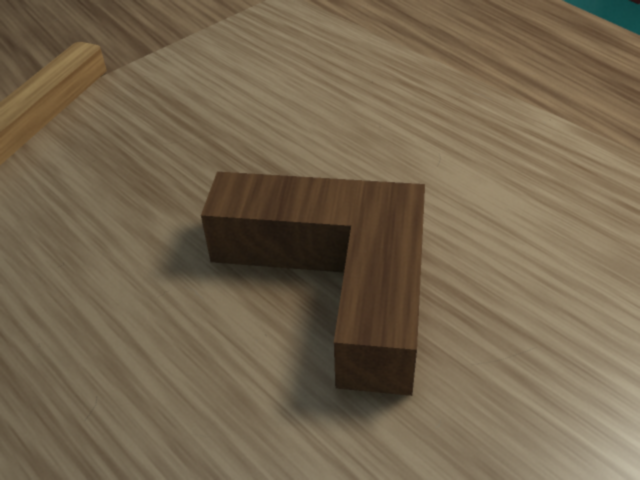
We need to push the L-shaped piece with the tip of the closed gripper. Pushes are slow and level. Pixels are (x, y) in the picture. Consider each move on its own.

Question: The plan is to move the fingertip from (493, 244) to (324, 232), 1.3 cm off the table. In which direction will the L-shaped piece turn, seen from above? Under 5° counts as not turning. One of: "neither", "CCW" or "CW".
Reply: CCW

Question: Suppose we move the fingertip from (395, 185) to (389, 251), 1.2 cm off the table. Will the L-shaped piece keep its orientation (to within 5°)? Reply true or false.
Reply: false

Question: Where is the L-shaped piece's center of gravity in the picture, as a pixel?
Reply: (339, 254)

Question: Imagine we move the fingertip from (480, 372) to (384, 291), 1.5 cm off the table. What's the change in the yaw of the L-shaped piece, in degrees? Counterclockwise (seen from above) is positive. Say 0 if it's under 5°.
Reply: -13

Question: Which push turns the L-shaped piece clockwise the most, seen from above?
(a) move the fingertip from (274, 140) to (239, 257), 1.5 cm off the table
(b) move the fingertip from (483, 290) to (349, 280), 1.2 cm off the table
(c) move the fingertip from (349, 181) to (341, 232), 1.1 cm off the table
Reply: (b)

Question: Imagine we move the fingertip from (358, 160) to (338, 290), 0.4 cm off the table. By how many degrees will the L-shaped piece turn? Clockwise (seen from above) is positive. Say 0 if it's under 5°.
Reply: 0
